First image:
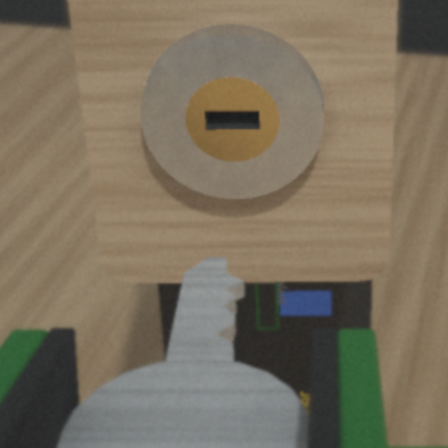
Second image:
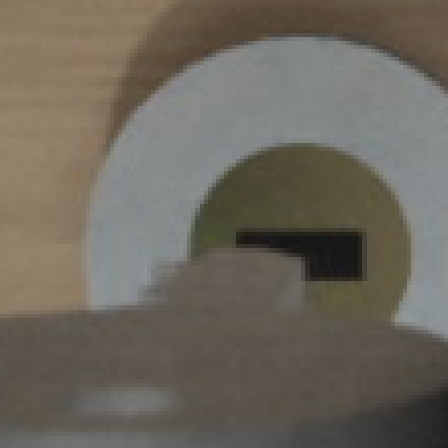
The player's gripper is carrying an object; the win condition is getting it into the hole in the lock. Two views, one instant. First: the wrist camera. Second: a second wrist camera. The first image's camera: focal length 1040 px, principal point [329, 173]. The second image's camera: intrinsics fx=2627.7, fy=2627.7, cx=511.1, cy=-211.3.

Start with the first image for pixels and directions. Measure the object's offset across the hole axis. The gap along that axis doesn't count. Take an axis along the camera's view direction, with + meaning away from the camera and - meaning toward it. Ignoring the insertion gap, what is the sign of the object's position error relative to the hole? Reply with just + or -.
+
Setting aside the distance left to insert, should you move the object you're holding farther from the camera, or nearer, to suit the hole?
Nearer
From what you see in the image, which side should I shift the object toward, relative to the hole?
The left
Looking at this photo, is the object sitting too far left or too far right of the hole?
It's sitting too far right.
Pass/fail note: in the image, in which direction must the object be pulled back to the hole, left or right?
Left
